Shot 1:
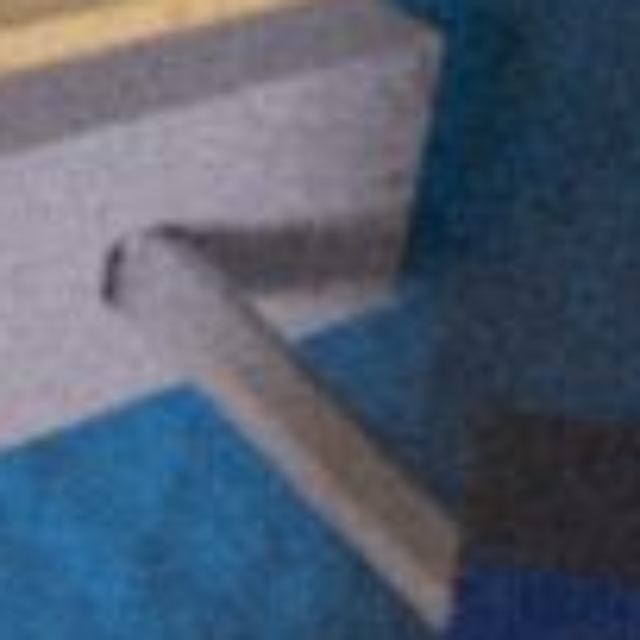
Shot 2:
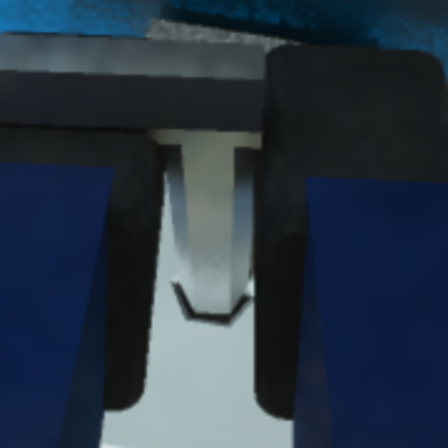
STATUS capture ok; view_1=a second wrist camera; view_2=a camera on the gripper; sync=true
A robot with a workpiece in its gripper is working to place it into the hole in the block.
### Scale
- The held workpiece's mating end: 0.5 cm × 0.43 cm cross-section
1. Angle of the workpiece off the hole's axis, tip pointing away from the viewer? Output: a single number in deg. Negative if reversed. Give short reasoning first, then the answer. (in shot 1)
If it were straight, the workpiece would be seen about 53° from end-on
It's seen about 45° from end-on
Its tail end leans 53 - 45 = 8° toward the viewer, so its tip points away from the viewer
So: 8

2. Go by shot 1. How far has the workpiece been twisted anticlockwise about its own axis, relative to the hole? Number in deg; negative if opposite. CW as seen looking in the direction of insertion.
8

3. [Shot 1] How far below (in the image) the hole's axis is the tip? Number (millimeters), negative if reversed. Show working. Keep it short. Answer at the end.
Tip at (150, 270), hole at (142, 267)
Gap along the axis ≈ 0.6 mm
Pushed straight in, it lands at (143, 266)
Its miss has a component of 1.3 px toward the top of the picture
Scale that way ≈ 18.72 px/mm
Offset = 1.3 / 18.72 = 0.1 mm
So: -0.1
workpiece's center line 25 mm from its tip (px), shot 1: (418, 534)
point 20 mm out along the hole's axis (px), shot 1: (416, 446)
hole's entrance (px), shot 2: (214, 287)
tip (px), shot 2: (213, 284)
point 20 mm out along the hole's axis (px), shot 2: (219, 162)
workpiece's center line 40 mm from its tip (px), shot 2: (210, 129)
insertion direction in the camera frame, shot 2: [-0.02, 0.48, 0.88]
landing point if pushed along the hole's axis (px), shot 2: (213, 287)

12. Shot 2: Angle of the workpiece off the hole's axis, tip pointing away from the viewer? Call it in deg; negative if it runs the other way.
12

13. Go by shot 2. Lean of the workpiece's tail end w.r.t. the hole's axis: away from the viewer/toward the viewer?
toward
